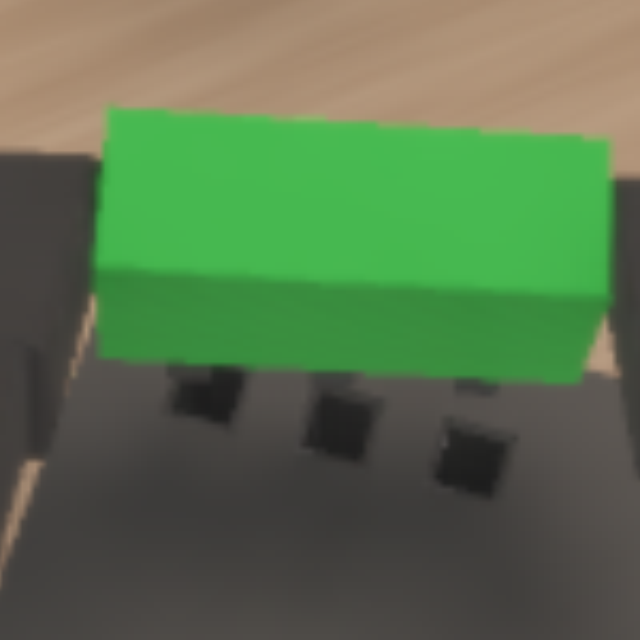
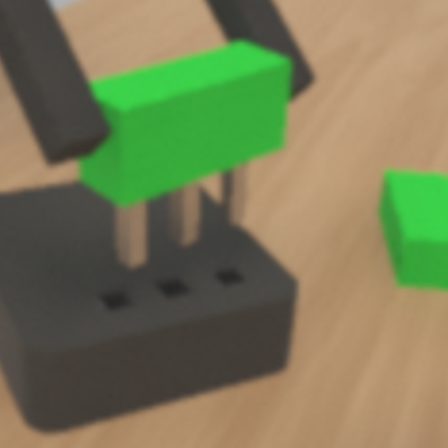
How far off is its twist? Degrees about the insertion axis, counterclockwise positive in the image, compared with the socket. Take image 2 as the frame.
+14

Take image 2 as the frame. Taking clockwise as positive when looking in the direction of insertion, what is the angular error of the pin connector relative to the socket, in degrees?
-14°

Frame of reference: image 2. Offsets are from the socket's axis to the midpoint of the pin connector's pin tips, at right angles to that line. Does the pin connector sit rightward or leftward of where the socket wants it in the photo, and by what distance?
Rightward, 1.2 mm

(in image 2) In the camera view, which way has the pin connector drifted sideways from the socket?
To the right

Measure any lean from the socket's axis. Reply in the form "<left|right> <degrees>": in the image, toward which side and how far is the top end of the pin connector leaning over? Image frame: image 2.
left 2
